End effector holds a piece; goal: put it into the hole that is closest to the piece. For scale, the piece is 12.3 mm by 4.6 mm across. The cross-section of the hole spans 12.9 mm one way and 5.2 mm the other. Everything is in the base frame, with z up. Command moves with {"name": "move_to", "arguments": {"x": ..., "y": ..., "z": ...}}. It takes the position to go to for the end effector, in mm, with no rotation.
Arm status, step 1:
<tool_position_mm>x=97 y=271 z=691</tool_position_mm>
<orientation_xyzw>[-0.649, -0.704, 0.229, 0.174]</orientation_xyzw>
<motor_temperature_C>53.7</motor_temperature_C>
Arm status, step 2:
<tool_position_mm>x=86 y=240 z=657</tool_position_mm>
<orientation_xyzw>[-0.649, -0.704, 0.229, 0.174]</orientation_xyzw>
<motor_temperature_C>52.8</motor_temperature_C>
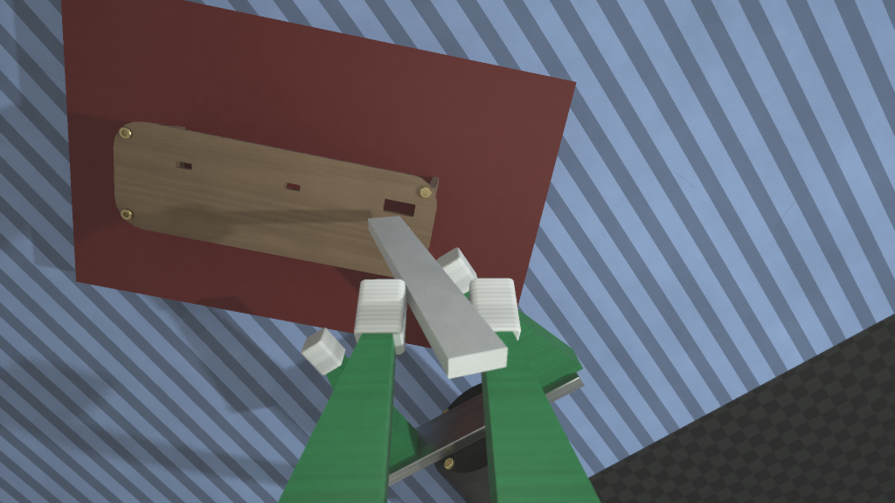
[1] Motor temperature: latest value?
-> 52.8 C

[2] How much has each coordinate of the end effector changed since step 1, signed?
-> x=-11 y=-31 z=-34

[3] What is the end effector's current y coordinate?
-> 240
